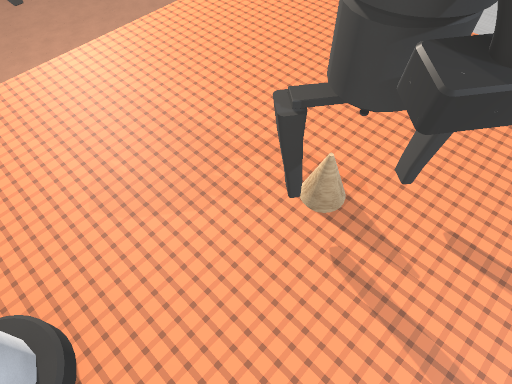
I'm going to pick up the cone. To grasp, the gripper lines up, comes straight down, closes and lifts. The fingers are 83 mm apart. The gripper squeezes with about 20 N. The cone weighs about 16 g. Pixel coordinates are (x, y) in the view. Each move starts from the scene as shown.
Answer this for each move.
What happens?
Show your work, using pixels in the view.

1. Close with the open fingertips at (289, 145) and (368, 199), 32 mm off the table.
Way in: clear.
The fingers overlap it by 21 mm from their tips.
Width at the pads: 18 mm
Once gripped, the pads press on it about 20° from head-on.
Weight: about 16 g
Center of mass: (324, 183), 0 mm horizontally from the middle of where it's gripped
The pads can hold that.
Answer: It's held firmly, and lifts cleanly.

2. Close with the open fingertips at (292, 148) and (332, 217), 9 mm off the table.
Way in: clear.
The fingers overlap it by 45 mm from their tips.
Width at the pads: 34 mm
Once gripped, the pads press on it about 20° from head-on.
Weight: about 16 g
Center of mass: (324, 183), 6 mm horizontally from the middle of where it's gripped
The pads can hold that.
Answer: It's held firmly, and lifts cleanly.

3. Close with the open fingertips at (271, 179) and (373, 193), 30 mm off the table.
Way in: clear.
The fingers overlap it by 11 mm from their tips.
They meet a corner or a slope.
That's too steep for friction to hold.
Answer: It slips out as the fingers close.

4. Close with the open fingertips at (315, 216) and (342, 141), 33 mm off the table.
Way in: clear.
The fingers overlap it by 20 mm from their tips.
Width at the pads: 17 mm
Once gripped, the pads press on it about 20° from head-on.
Weight: about 16 g
Center of mass: (324, 183), 1 mm horizontally from the middle of where it's gripped
The pads can hold that.
Answer: It's held firmly, and lifts cleanly.

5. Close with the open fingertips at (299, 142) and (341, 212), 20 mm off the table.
Way in: clear.
The fingers overlap it by 33 mm from their tips.
Width at the pads: 27 mm
Once gripped, the pads press on it about 20° from head-on.
Weight: about 16 g
Center of mass: (324, 183), 2 mm horizontally from the middle of where it's gripped
The pads can hold that.
Answer: It's held firmly, and lifts cleanly.

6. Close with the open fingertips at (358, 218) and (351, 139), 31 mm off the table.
Way in: clear.
Between the pads: nothing. They close 4 mm to the side of it.
Answer: The fingers miss it, and close on air.

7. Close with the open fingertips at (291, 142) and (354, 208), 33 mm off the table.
Way in: clear.
The fingers overlap it by 20 mm from their tips.
Width at the pads: 17 mm
Once gripped, the pads press on it about 20° from head-on.
Weight: about 16 g
Center of mass: (324, 183), 3 mm horizontally from the middle of where it's gripped
The pads can hold that.
Answer: It's held firmly, and lifts cleanly.

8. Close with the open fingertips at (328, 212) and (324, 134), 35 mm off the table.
Way in: clear.
The fingers overlap it by 19 mm from their tips.
Width at the pads: 16 mm
Once gripped, the pads press on it about 20° from head-on.
Weight: about 16 g
Center of mass: (324, 183), 0 mm horizontally from the middle of where it's gripped
The pads can hold that.
Answer: It's held firmly, and lifts cleanly.
